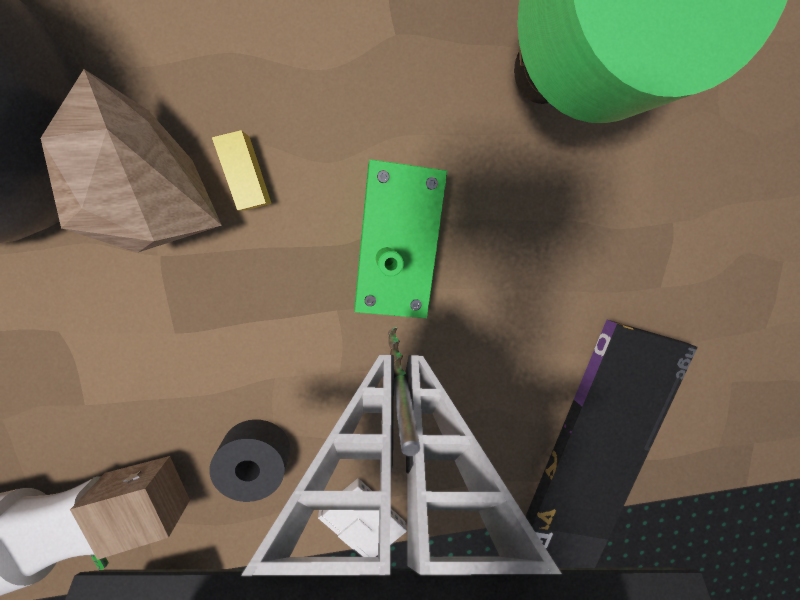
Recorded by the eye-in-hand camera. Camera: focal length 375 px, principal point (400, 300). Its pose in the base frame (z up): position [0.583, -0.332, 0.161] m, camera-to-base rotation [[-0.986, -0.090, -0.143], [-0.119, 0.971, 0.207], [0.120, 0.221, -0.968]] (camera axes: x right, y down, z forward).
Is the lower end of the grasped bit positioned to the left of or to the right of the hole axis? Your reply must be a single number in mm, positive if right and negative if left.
-0.7
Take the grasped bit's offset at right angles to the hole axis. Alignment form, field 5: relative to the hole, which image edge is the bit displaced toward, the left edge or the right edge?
Left edge
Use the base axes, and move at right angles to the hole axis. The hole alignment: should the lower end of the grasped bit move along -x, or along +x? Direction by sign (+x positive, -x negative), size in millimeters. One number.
1.7
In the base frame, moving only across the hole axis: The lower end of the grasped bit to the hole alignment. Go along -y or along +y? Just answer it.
-y
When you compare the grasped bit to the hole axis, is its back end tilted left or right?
Left
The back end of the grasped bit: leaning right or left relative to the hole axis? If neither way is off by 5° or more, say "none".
none
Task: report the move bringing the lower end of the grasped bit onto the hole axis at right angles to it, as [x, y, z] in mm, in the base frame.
[1.7, -20.0, 0.0]
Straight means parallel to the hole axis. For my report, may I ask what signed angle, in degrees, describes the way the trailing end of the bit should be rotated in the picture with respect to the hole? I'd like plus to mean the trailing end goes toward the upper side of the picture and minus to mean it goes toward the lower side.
+8°
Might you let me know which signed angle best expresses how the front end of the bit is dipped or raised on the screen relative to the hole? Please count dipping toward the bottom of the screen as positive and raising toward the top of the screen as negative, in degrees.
-8°
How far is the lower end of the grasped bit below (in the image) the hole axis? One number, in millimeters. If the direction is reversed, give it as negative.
20.1
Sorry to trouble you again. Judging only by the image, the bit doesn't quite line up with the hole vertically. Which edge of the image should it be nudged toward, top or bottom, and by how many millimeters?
Top, 20.1 mm
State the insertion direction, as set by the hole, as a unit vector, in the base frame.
[0.00, 0.00, -1.00]
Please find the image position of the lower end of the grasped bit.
(392, 330)
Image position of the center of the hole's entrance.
(391, 264)
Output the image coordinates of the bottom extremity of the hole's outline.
(391, 270)
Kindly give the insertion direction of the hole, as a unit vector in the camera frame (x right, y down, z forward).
[-0.12, -0.22, 0.97]
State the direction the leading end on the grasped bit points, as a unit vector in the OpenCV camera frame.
[-0.08, -0.36, 0.93]
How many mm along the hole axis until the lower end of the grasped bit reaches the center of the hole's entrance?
Unclear when looking along the axis: probably 7 to 21 mm. A side view would settle it.
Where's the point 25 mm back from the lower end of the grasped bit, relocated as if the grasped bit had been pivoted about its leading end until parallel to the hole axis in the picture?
(402, 359)
